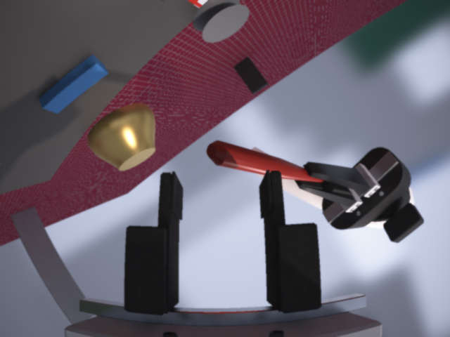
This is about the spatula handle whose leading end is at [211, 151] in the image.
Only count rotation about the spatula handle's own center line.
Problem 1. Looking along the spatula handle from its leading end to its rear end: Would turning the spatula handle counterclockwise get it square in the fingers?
No
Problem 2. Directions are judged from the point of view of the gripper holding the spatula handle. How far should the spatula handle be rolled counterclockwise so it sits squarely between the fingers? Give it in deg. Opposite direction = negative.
12.1
